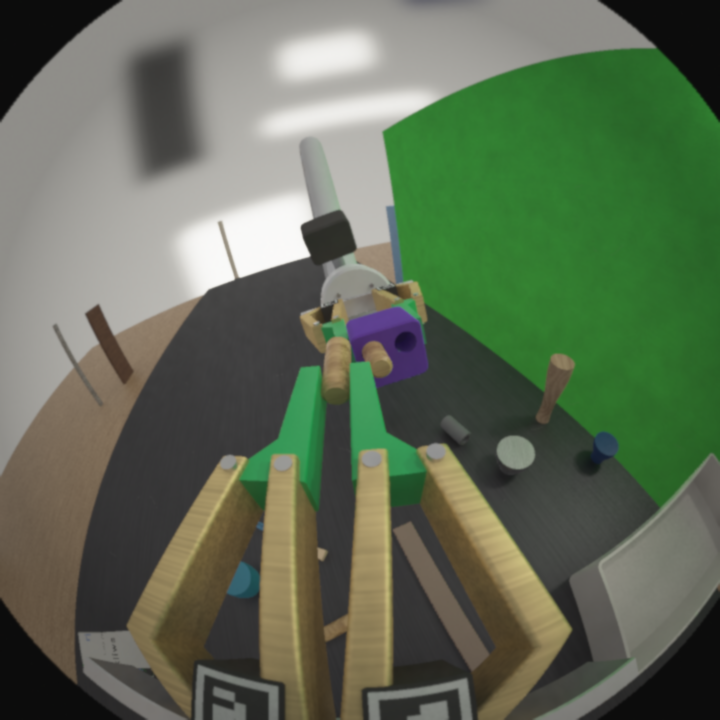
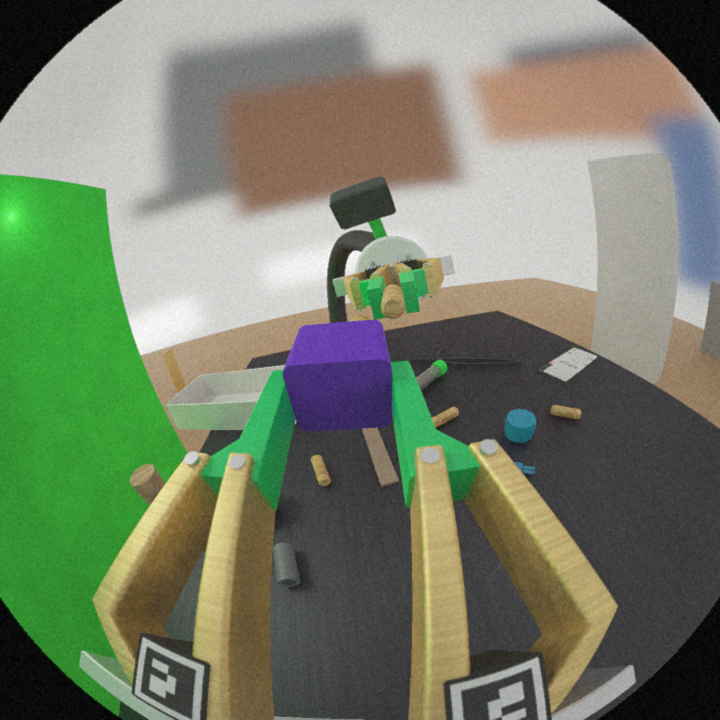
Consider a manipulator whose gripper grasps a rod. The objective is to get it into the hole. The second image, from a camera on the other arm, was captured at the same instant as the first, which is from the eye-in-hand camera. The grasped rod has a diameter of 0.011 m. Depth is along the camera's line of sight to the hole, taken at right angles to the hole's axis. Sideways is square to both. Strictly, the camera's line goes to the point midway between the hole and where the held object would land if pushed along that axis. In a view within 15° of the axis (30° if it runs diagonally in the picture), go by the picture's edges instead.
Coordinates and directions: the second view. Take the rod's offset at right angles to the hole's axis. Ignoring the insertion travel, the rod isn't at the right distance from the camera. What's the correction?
Move it farther from the camera.

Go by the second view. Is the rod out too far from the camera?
No

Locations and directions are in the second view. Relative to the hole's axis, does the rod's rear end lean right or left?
Right

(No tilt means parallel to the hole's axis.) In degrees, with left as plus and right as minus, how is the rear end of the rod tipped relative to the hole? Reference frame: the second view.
-8°

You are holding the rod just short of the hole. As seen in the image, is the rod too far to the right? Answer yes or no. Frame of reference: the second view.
Yes

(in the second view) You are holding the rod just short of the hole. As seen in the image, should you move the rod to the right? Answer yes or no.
No

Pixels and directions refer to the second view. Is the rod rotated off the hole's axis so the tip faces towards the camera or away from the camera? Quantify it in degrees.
Towards, 8 degrees

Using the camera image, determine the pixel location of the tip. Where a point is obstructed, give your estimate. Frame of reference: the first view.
(338, 345)

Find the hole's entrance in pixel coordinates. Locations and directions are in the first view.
(405, 342)

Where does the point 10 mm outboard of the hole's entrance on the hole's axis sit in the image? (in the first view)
(411, 349)

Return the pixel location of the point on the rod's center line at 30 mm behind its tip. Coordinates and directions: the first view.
(336, 387)

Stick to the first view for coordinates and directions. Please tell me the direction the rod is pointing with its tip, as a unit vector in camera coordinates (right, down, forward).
[-0.04, -0.55, 0.84]

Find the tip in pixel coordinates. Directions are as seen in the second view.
(392, 308)

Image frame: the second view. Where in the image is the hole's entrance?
(322, 344)

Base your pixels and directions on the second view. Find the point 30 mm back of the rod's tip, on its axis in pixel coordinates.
(393, 295)

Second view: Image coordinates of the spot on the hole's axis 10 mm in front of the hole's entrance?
(324, 334)

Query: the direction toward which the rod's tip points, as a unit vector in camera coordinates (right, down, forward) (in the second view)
[-0.12, 0.42, -0.90]

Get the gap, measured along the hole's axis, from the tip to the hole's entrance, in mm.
7.8 mm

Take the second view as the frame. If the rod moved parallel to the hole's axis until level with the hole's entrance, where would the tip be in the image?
(395, 315)

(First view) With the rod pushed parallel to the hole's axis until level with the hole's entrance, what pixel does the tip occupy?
(337, 340)

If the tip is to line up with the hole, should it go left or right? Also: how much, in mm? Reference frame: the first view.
Right, 29.5 mm

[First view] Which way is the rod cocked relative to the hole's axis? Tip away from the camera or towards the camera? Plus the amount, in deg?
Towards, 7 degrees

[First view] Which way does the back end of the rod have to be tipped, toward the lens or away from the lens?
Toward the lens
